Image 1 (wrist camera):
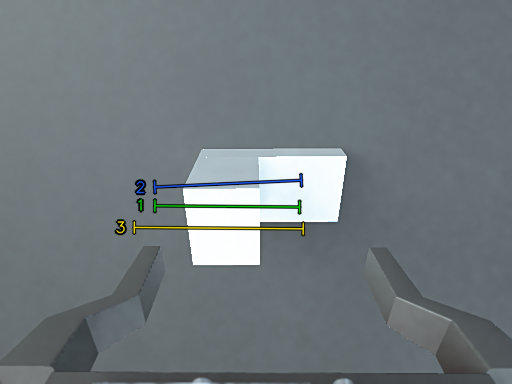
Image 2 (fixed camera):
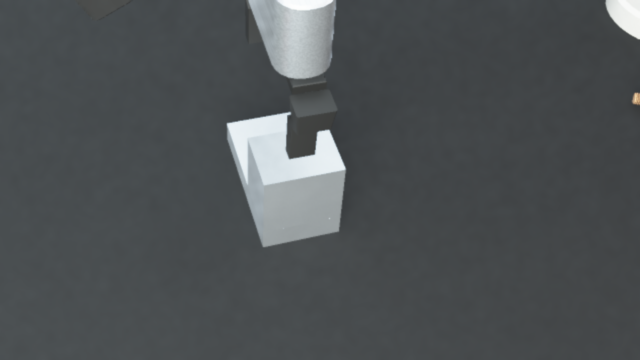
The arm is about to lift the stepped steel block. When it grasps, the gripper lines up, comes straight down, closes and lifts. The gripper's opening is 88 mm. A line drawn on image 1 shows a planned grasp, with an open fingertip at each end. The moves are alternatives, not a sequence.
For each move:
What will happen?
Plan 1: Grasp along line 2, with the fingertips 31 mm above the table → It's held firmly, and lifts cleanly.
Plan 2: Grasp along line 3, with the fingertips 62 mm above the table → The fingers miss it, and close on air.
